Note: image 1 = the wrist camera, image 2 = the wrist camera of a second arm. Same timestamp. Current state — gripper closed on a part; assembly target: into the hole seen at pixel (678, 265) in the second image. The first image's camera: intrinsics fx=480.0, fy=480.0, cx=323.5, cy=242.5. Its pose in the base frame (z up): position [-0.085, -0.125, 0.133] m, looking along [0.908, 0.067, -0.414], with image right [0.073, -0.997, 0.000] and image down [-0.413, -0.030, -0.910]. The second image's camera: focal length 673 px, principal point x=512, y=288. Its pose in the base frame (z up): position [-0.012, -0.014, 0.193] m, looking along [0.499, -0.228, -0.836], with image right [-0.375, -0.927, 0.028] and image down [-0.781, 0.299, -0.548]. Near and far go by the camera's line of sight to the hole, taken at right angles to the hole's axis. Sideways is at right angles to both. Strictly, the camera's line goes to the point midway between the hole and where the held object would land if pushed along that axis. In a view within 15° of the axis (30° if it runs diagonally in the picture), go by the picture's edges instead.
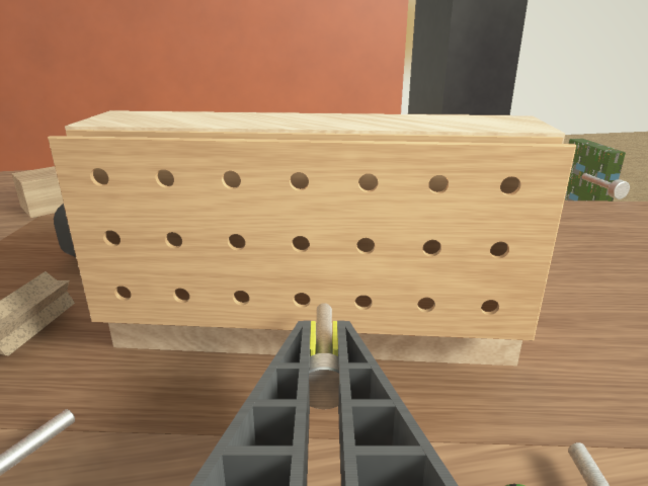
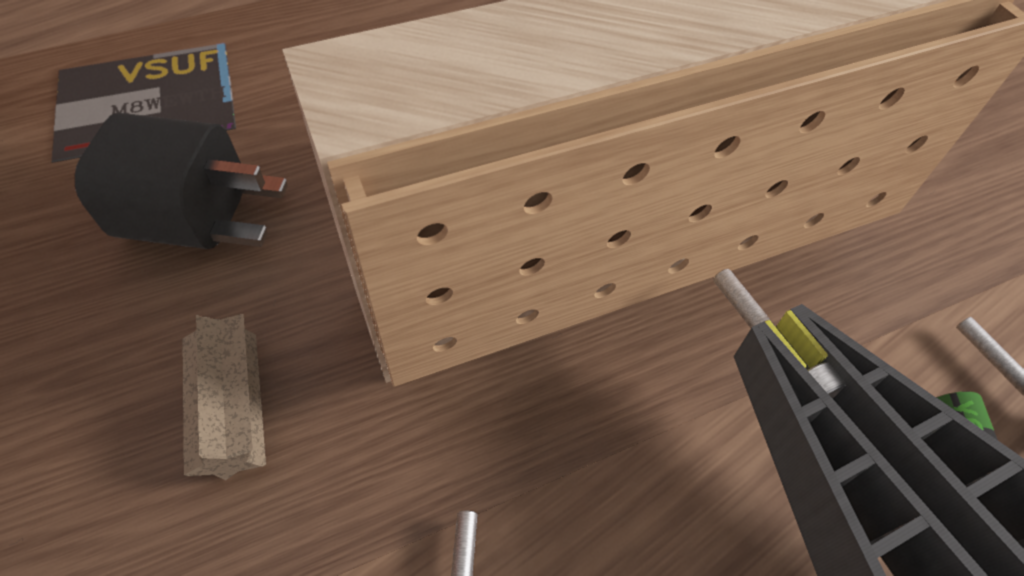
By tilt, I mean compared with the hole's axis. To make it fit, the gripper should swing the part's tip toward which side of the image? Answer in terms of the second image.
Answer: Right
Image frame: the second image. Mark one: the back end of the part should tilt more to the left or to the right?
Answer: left
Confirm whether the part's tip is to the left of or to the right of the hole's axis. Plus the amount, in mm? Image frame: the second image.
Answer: 8 mm right
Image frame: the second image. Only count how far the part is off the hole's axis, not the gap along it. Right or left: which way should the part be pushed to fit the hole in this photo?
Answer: It should be pushed to the left.
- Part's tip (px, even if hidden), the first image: x=324, y=309
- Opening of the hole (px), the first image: x=301, y=300
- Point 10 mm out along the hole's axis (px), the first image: x=298, y=314
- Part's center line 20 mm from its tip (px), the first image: x=324, y=341
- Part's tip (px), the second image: x=720, y=274
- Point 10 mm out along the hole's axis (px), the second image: x=696, y=293
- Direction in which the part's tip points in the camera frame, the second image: [-0.44, -0.75, 0.49]
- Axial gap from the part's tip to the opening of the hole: 7 mm
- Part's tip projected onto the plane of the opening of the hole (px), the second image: x=707, y=254
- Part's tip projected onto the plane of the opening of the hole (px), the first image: x=325, y=298
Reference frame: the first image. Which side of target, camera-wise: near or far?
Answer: Near.
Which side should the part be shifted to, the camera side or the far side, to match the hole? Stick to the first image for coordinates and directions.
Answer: The far side, 3 mm.
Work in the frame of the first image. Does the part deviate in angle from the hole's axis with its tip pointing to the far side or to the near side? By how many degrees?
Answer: 1.3 degrees to the far side
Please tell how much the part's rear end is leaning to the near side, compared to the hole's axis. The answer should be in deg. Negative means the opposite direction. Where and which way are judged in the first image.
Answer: 1.3
